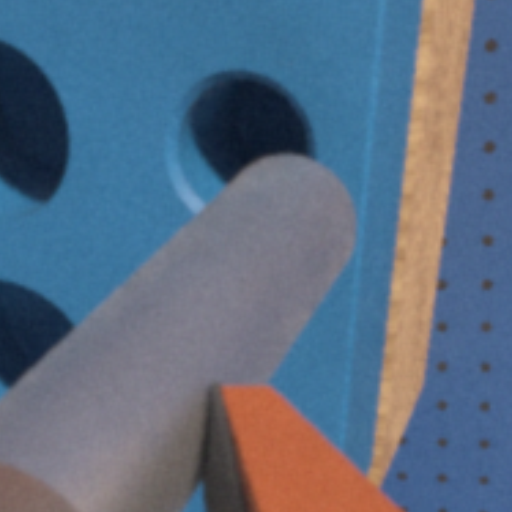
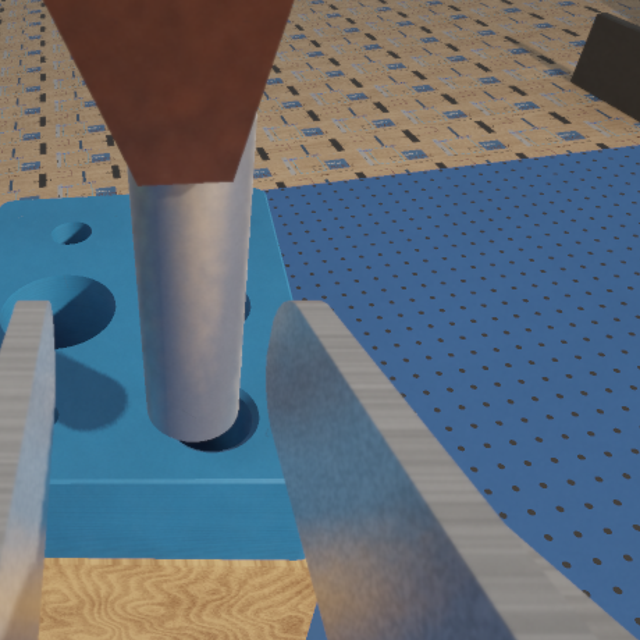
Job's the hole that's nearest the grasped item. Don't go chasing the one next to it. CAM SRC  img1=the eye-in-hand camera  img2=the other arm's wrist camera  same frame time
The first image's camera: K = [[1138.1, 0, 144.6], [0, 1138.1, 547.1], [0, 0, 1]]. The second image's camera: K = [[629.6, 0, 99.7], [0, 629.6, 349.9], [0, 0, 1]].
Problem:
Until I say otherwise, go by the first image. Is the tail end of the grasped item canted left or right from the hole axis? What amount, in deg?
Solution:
0.2° right
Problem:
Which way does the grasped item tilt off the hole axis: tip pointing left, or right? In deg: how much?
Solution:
0.2° left
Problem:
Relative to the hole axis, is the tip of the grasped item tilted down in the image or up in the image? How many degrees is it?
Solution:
0.5° up
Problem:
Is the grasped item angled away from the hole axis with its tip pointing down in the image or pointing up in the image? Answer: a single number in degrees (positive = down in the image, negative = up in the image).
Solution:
-0.5
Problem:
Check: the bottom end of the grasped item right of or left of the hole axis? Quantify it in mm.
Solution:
16.2 mm right
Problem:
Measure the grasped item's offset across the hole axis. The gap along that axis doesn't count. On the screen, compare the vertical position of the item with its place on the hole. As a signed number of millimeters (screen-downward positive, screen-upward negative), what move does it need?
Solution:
-5.9 mm
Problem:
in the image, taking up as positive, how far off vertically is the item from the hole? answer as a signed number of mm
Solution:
-5.9 mm
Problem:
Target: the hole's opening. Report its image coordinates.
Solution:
[238, 153]
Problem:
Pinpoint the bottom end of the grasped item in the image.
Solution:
[287, 225]
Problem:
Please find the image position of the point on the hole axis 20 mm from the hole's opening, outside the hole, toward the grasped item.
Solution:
[206, 181]
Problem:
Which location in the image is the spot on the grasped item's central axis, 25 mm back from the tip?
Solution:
[247, 272]
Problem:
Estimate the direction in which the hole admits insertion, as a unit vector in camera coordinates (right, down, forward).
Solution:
[0.36, -0.52, 0.78]
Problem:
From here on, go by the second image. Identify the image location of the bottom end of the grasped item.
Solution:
[192, 406]
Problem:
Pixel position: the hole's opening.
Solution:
[209, 413]
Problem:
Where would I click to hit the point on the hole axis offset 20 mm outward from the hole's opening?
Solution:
[210, 369]
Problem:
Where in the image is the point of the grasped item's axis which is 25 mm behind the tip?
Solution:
[191, 339]
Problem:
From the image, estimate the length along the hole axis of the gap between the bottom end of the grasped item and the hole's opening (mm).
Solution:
21.7
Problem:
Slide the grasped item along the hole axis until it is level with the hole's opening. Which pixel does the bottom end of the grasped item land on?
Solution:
[191, 454]
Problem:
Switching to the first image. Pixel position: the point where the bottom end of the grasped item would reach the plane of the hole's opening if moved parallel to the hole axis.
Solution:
[316, 192]
